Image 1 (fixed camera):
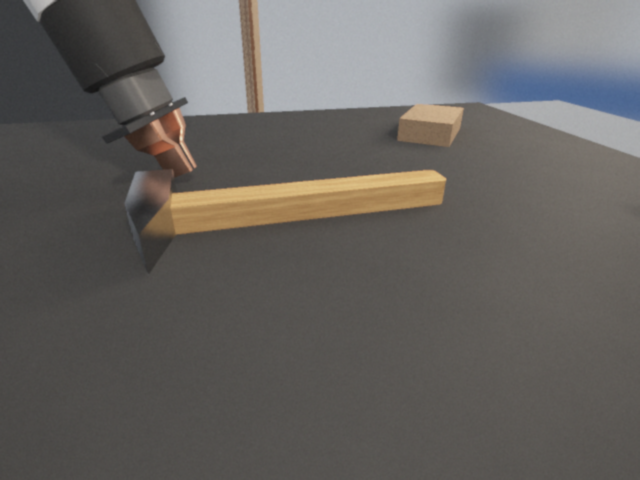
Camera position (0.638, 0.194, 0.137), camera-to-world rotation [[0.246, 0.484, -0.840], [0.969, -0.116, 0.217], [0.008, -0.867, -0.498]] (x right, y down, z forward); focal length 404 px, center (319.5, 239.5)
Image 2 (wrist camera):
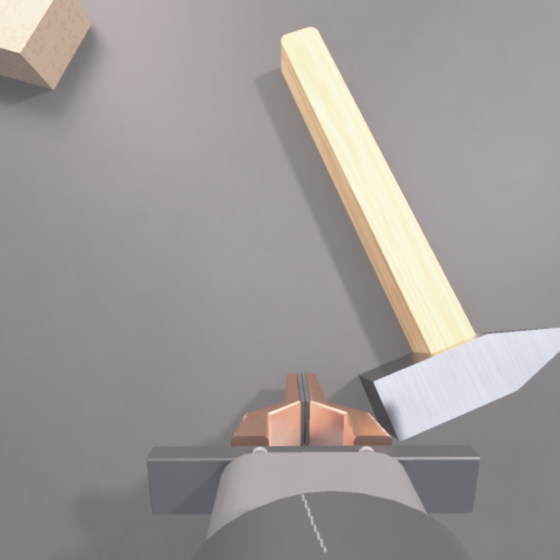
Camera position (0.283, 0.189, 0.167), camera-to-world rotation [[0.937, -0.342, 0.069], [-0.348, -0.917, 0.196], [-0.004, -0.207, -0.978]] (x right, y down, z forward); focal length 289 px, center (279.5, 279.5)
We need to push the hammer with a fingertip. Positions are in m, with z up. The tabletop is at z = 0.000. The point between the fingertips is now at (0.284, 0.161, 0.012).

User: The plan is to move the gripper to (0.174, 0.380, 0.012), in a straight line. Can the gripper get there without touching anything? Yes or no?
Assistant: Yes
